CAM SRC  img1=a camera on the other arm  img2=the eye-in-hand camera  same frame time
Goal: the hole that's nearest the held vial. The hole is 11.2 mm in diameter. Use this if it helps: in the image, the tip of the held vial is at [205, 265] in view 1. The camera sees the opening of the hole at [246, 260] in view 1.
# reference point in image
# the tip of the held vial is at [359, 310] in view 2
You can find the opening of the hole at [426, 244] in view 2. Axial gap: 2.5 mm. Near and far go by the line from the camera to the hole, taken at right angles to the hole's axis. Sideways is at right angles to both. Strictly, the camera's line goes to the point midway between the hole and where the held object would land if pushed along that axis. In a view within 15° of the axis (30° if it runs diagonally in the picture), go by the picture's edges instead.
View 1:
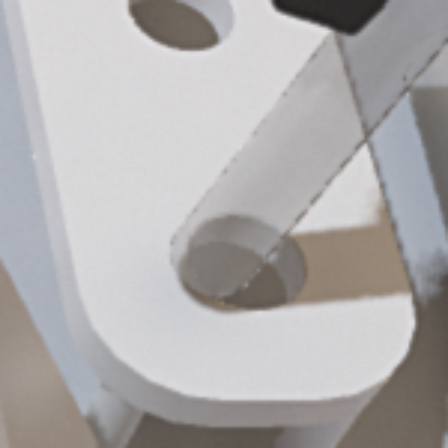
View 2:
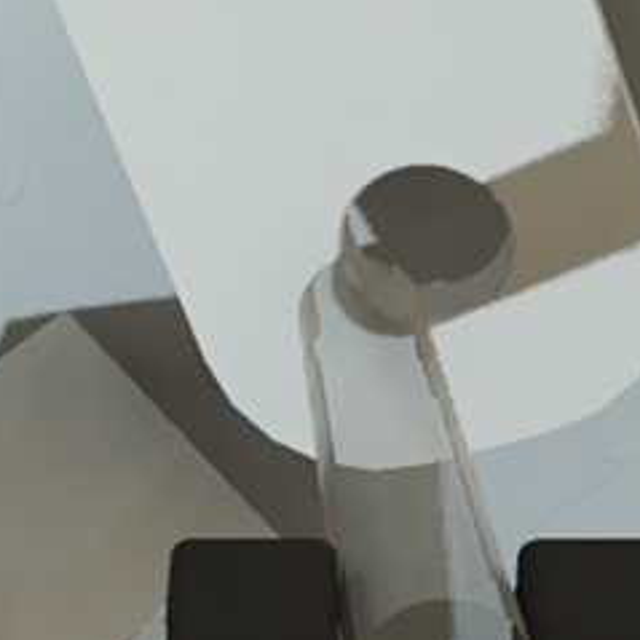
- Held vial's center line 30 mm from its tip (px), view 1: [367, 62]
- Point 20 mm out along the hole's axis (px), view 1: [316, 140]
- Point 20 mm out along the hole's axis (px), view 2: [409, 393]
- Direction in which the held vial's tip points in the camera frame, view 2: [-0.06, -0.23, 0.97]
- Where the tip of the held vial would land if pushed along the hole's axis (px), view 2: [362, 293]
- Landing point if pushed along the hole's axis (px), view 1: [197, 279]
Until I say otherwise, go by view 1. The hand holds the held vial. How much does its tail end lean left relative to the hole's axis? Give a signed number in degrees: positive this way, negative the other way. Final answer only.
-6.8
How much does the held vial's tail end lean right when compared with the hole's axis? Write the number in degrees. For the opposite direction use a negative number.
6.8
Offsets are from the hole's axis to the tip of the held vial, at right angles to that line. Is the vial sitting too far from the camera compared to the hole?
No
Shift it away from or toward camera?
Away
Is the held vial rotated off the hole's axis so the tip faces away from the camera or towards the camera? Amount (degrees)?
Towards, 9.0°
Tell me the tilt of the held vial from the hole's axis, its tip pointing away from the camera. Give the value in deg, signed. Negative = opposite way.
-9.0
